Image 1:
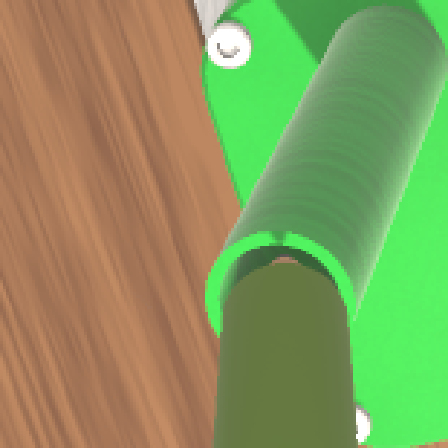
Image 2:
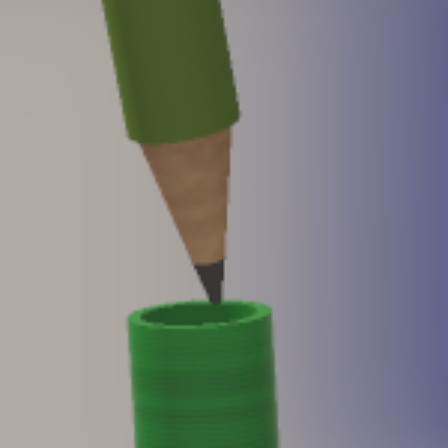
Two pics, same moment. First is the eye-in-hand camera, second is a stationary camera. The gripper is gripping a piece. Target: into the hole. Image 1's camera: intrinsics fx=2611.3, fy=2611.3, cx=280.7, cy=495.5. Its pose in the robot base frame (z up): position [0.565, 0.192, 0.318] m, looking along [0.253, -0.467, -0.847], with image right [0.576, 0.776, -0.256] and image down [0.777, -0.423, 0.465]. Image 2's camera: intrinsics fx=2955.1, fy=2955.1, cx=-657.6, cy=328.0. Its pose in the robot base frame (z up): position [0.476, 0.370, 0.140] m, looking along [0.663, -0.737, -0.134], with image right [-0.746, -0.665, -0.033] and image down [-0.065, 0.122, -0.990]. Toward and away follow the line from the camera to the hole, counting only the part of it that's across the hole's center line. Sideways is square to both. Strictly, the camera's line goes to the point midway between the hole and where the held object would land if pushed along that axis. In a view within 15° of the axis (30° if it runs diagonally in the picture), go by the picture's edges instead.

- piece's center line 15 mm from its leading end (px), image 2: [190, 165]
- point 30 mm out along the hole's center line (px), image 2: [181, 28]
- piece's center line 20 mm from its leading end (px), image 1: [284, 326]
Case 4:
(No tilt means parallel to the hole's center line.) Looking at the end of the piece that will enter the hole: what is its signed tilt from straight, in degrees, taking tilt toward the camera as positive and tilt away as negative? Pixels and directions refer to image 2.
-9.3°
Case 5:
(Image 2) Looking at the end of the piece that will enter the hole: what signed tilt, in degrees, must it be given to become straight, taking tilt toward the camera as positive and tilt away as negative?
9.3°
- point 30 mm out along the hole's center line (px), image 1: [219, 437]
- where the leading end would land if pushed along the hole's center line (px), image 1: [288, 251]
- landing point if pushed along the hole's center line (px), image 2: [217, 322]
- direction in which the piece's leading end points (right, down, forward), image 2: [0.26, 0.92, 0.29]
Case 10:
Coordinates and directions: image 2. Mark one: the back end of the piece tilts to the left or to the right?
left
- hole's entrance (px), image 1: [280, 302]
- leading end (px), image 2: [216, 302]
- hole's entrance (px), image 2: [198, 313]
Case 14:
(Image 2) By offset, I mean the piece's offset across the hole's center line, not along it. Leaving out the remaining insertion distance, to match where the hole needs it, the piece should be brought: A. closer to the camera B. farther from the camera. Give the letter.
B
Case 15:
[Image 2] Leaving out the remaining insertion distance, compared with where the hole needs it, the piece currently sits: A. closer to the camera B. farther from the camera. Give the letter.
A
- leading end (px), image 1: [284, 259]
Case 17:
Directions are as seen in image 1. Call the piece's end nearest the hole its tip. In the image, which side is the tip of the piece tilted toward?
Left
